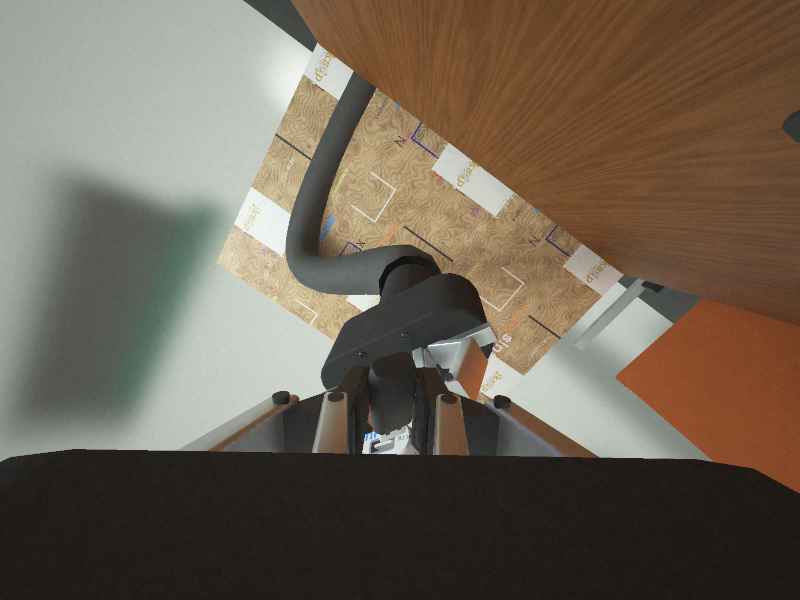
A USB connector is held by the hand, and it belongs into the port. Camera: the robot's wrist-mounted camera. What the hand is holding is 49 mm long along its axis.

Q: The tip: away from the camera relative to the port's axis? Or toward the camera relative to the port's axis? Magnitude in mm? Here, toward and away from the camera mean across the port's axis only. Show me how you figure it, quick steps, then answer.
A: Tip at (391, 433), port at (381, 444)
Gap along the axis ≈ 6.2 mm
Pushed straight in, it lands at (399, 438)
Its miss has a component of 11.8 px toward the camera
Scale that way ≈ 1.62 px/mm
Offset = 11.8 / 1.62 = 7.3 mm
Answer: 7.3 mm toward
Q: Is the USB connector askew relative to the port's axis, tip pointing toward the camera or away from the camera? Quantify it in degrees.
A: 29° away
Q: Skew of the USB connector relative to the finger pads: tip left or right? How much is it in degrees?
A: 0°
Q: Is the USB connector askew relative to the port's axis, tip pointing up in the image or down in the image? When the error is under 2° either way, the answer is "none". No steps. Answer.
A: Down
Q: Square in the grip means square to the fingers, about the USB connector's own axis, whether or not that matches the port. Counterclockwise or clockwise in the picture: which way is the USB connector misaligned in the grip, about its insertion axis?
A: counterclockwise
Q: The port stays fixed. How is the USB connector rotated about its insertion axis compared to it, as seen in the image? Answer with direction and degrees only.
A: counterclockwise 25 degrees
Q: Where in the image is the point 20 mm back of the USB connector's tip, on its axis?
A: (392, 409)
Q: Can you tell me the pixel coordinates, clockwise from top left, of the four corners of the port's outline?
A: (371, 442), (392, 436), (392, 446), (370, 453)
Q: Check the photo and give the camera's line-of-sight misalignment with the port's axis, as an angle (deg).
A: 44
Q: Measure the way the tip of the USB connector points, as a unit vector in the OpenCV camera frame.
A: [-0.03, 0.78, 0.63]
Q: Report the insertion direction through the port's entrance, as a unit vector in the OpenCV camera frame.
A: [0.54, 0.67, 0.50]
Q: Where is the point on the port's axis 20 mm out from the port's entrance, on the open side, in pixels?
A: (355, 425)
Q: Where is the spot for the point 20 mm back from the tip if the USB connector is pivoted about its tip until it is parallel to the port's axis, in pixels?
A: (364, 412)
